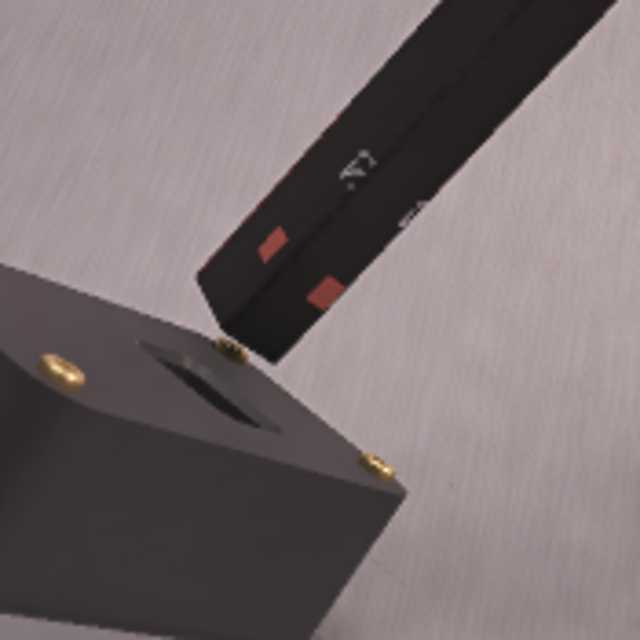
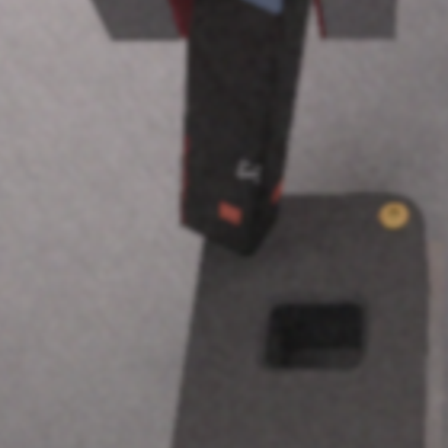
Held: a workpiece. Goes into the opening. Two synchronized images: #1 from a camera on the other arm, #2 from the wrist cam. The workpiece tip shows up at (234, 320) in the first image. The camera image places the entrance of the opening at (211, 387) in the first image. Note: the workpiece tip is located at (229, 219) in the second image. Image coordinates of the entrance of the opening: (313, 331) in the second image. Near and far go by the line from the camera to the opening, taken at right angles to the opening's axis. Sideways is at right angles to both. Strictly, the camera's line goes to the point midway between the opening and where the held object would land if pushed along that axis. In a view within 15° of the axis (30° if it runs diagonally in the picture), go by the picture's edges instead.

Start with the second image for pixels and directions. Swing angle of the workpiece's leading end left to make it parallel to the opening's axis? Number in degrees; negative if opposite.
-11

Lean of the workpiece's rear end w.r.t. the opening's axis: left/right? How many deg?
right, 11°

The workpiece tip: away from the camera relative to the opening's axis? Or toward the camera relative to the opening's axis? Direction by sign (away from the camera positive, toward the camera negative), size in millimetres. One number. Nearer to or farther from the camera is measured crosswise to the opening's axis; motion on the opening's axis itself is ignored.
23

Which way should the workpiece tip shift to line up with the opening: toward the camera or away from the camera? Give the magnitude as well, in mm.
toward, 23 mm

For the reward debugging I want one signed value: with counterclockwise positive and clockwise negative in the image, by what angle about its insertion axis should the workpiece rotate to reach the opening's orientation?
23°

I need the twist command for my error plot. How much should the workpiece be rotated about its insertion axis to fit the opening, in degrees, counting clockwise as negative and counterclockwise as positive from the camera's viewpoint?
23°

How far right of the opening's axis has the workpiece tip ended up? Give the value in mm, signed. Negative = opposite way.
-8

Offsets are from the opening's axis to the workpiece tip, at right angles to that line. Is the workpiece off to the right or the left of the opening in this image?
The left
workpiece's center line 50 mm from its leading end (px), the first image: (513, 16)
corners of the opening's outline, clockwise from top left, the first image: (139, 342), (196, 361), (282, 431), (226, 415)
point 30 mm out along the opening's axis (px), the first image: (351, 164)
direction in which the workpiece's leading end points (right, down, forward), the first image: [-0.64, 0.67, 0.37]
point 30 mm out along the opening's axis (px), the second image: (291, 240)
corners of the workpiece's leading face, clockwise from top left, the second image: (207, 179), (281, 214), (251, 260), (175, 224)
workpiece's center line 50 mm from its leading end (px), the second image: (247, 36)
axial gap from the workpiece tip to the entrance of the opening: 4 mm
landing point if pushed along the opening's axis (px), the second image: (233, 232)
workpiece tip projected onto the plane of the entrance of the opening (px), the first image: (216, 349)
